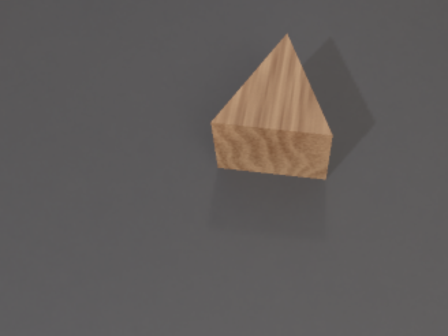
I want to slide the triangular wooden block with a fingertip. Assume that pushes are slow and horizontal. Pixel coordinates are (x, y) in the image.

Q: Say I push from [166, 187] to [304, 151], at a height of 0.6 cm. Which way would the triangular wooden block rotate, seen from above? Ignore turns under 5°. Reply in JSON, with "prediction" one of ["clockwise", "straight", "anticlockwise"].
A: {"prediction": "anticlockwise"}
